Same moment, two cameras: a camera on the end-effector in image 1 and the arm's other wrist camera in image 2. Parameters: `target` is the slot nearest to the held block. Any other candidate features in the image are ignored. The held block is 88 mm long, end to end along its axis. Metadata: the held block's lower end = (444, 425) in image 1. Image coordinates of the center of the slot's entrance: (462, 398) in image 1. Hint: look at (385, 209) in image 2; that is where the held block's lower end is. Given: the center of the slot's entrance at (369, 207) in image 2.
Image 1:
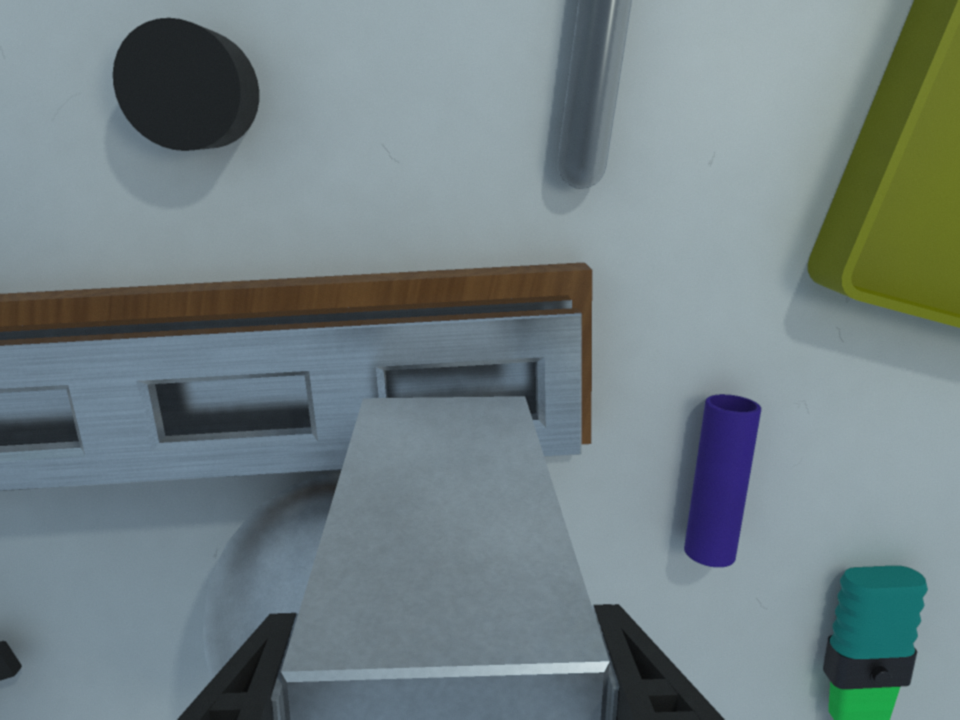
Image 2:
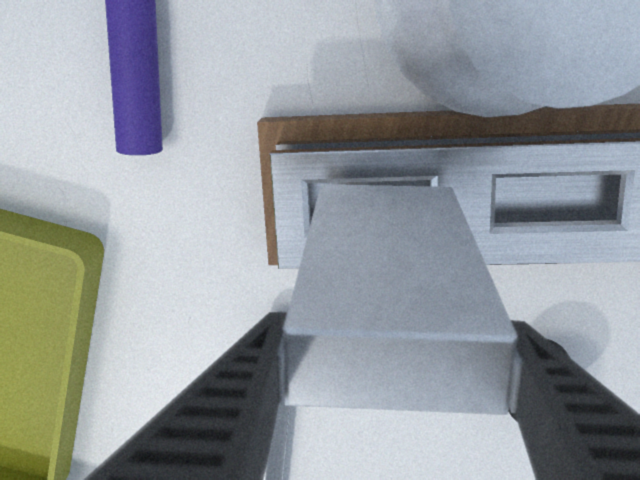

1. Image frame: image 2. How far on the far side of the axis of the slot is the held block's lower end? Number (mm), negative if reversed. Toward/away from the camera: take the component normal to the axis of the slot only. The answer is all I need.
-2
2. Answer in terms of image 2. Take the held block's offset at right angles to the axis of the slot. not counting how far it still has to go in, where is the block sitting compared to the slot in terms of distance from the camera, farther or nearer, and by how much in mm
nearer, 2 mm
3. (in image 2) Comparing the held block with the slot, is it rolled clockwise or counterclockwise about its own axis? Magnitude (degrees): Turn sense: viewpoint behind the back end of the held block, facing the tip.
3 degrees clockwise
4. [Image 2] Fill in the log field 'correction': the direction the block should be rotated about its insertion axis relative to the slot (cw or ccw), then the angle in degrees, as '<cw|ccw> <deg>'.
ccw 3
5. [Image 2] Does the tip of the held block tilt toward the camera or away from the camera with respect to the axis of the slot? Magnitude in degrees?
1 degree toward
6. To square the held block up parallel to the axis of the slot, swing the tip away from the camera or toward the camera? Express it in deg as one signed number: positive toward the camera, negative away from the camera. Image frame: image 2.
-1
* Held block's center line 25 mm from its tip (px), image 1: (445, 474)
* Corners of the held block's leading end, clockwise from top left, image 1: (367, 400), (521, 398), (519, 450), (369, 453)
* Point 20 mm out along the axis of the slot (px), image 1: (465, 431)
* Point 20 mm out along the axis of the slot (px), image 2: (369, 228)
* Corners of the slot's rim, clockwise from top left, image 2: (306, 184), (431, 181), (431, 230), (309, 233)
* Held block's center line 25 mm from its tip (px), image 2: (387, 239)
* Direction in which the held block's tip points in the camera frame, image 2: [0.07, -0.35, 0.94]
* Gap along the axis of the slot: 11 mm
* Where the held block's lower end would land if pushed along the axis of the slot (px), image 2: (384, 199)
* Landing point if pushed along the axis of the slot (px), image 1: (444, 408)
